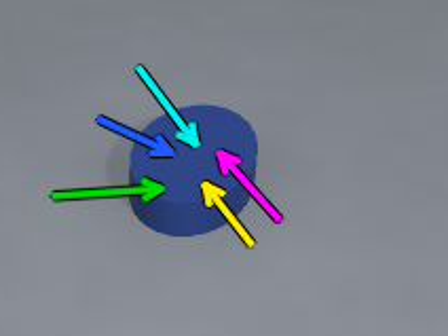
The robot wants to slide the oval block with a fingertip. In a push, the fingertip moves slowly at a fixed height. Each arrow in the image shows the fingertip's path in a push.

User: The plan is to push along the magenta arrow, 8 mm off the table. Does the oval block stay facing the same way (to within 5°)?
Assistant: No.
